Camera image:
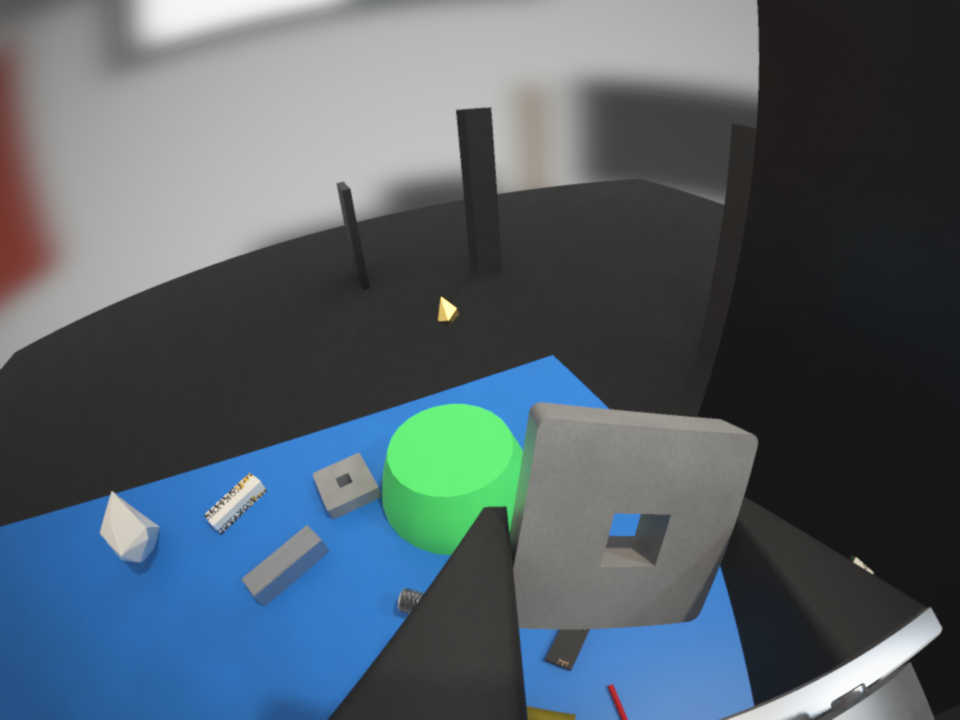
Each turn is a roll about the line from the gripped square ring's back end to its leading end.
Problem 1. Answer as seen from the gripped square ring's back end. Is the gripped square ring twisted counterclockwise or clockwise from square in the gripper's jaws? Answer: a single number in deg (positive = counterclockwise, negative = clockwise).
-8

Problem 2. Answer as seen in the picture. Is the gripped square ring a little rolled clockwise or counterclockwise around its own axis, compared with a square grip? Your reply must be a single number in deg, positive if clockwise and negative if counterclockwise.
8
